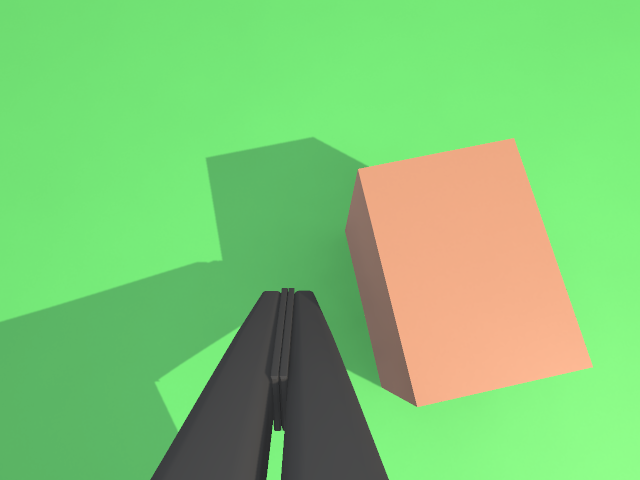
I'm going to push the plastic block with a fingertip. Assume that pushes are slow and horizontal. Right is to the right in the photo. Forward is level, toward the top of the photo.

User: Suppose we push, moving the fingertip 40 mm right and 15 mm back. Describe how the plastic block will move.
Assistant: It slides, and turns counterclockwise by about 35° (seen from above).

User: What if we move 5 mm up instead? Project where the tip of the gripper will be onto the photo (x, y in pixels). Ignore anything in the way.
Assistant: [288, 309]
